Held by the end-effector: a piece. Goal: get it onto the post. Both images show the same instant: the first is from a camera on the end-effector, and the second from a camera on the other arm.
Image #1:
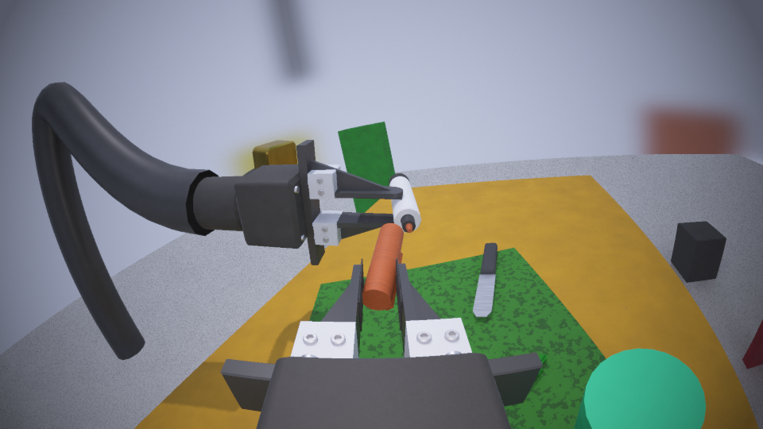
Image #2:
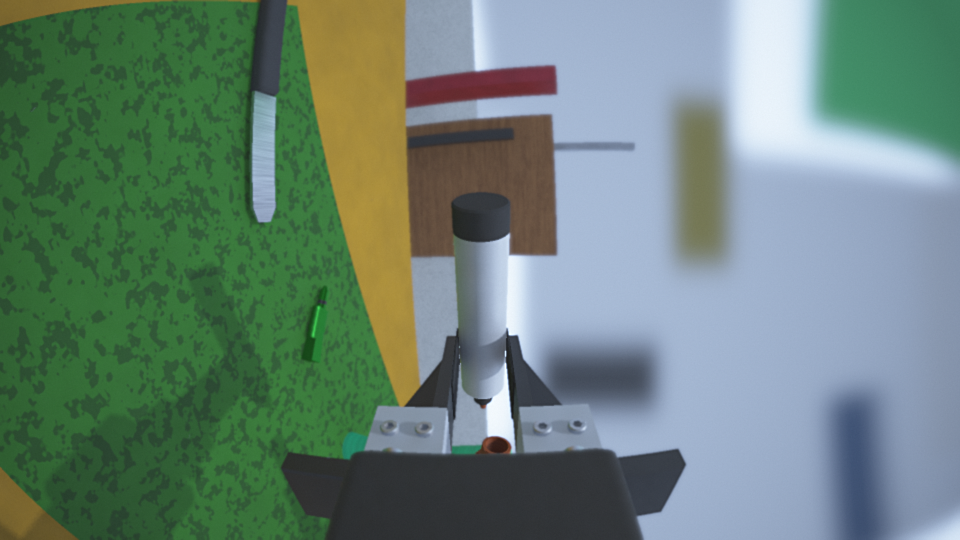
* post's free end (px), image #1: (409, 230)
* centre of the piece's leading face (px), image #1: (391, 232)
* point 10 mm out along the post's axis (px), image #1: (411, 239)
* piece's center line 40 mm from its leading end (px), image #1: (378, 288)
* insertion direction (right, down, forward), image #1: [0.00, -0.43, 0.90]
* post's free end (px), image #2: (483, 406)
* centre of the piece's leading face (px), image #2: (497, 445)
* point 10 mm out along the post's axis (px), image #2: (483, 421)
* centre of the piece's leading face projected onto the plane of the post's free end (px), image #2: (497, 427)
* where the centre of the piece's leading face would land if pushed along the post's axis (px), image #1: (390, 222)
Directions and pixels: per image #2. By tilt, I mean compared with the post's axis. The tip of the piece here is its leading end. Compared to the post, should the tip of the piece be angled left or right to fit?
Left.
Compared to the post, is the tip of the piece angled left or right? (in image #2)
Right.
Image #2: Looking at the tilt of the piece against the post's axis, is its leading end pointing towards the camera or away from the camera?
away
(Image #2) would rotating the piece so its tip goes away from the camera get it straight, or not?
no
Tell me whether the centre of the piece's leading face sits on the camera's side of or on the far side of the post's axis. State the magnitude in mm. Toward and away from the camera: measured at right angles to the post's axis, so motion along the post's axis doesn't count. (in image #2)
camera's side, 10.6 mm
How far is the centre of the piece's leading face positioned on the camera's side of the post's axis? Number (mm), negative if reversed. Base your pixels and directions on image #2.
10.6
